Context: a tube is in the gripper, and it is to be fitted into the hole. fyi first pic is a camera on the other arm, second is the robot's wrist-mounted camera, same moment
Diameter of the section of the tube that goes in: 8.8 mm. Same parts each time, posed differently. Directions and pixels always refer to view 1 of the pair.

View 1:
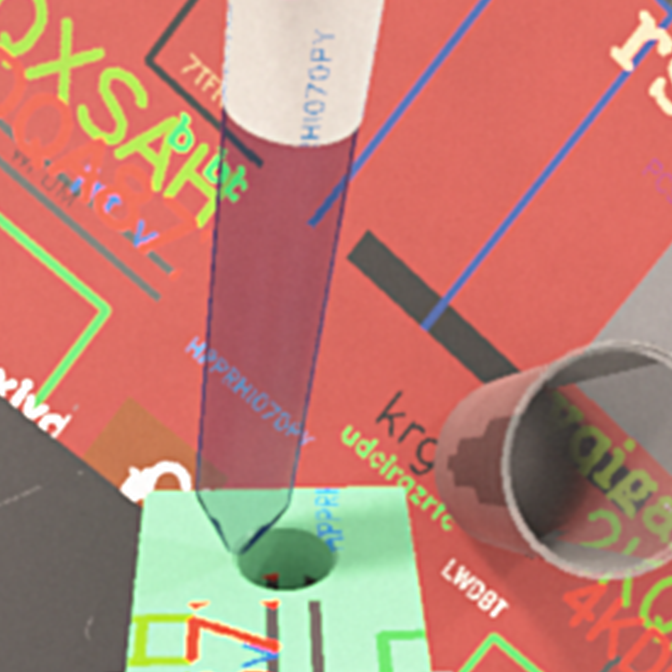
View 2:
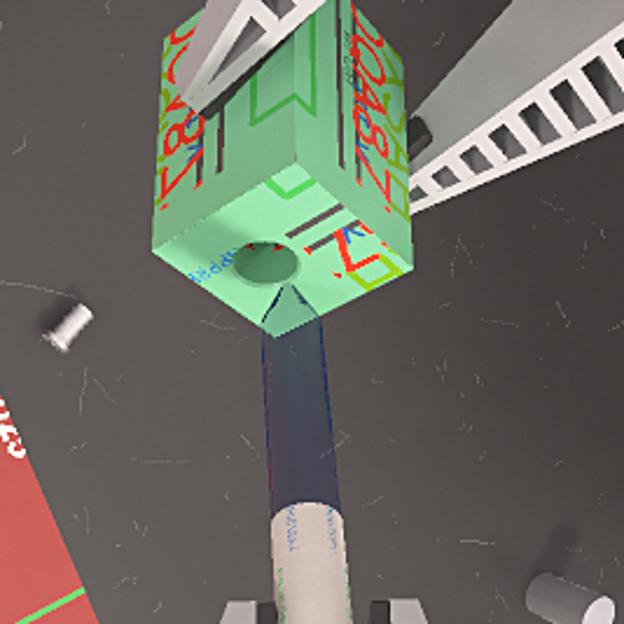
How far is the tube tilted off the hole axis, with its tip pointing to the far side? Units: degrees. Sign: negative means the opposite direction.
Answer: 10

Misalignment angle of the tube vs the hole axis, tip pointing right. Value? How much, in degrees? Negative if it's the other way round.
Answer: -7

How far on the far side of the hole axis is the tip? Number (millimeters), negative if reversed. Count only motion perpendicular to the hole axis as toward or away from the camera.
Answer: -0.3

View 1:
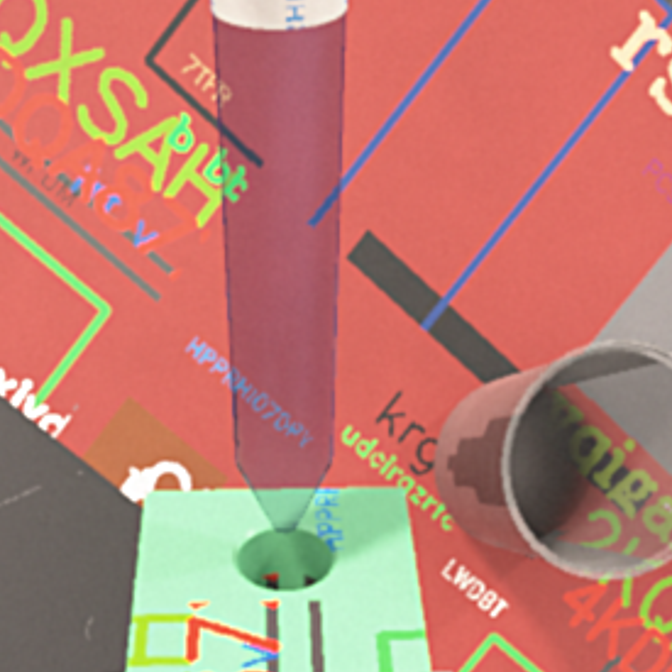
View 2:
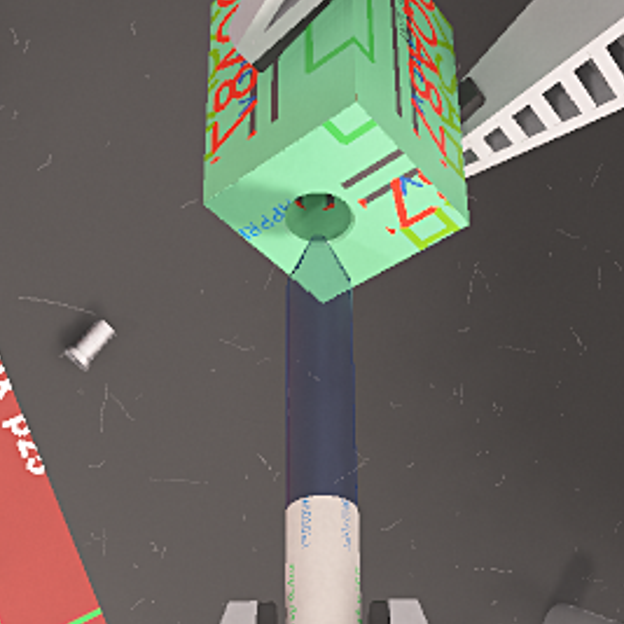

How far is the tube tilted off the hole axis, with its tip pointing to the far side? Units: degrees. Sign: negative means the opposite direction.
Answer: 0

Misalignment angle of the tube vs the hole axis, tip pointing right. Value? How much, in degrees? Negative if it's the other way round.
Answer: 0

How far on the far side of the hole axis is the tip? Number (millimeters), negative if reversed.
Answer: 0.0

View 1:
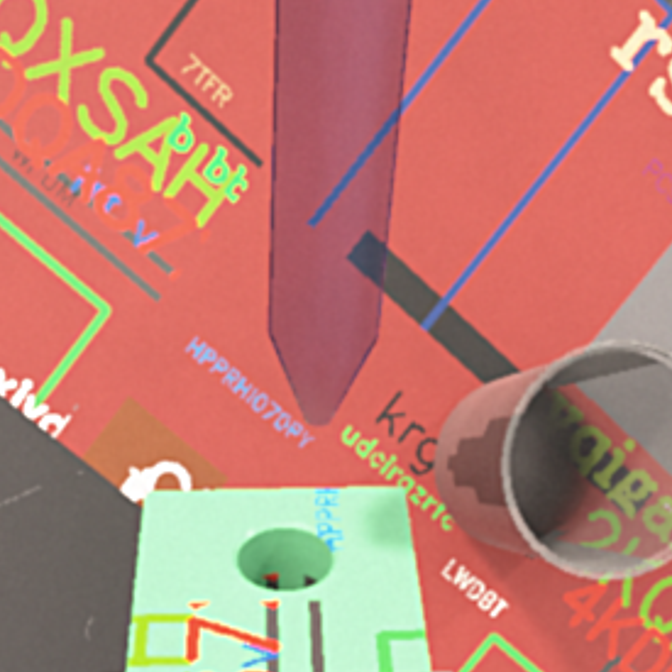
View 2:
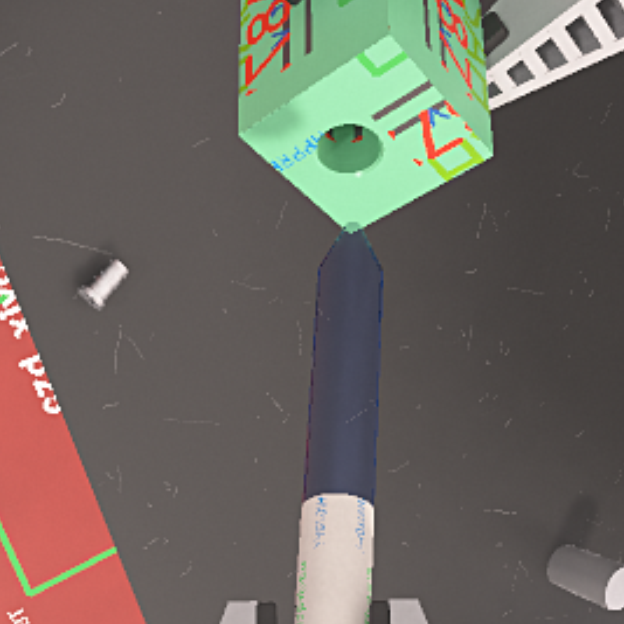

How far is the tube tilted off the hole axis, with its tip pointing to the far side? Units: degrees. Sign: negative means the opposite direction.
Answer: -3

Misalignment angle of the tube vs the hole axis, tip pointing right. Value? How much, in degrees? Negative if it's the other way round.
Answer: -2

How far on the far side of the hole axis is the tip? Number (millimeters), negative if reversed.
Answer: -2.4

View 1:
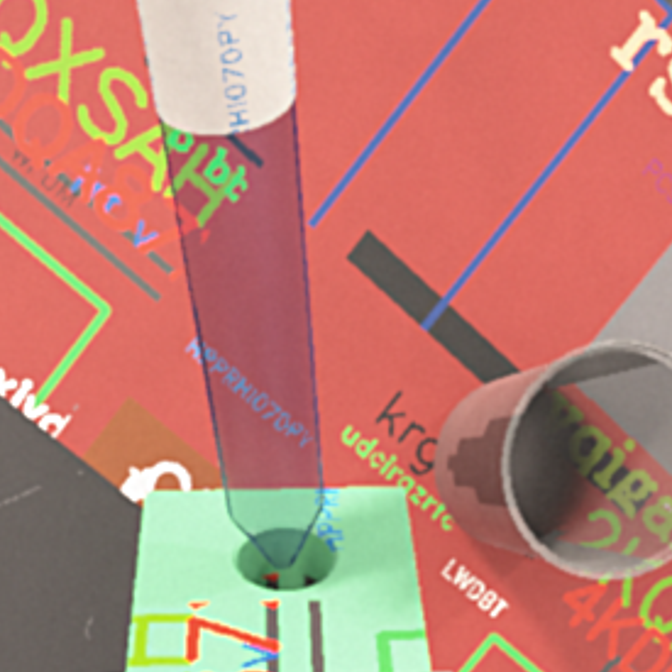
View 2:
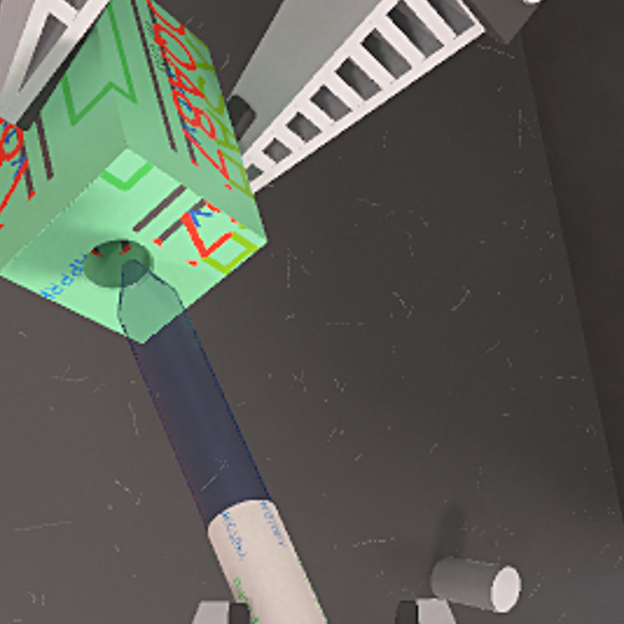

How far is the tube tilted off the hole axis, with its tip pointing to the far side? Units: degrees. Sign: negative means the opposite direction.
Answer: 7

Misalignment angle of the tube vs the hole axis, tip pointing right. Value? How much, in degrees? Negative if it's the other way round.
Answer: 4

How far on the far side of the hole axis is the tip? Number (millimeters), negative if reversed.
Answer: -2.1

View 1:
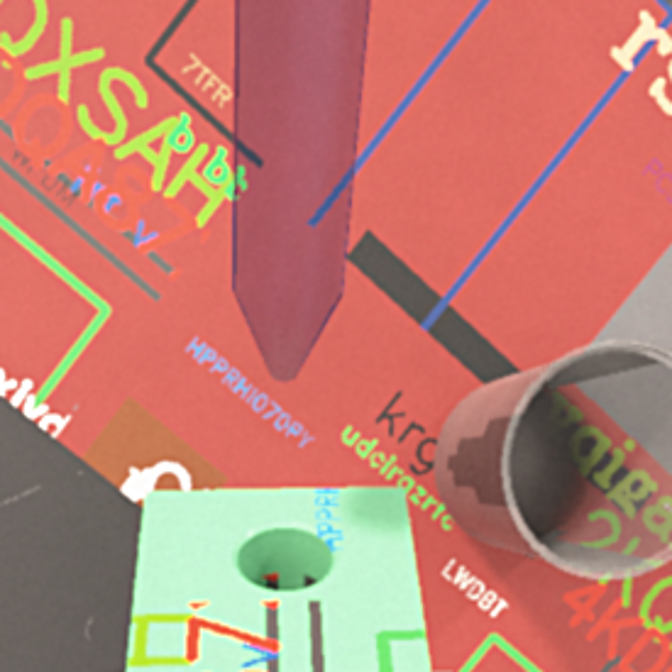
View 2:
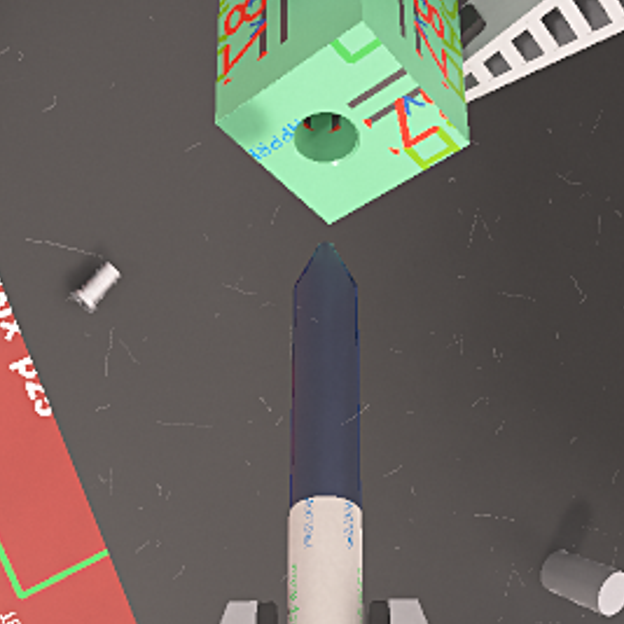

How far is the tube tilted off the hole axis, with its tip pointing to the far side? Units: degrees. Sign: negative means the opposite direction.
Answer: 1

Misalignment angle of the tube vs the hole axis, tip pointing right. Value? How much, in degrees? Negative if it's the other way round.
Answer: -3

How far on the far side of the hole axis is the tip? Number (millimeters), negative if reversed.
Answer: 0.2
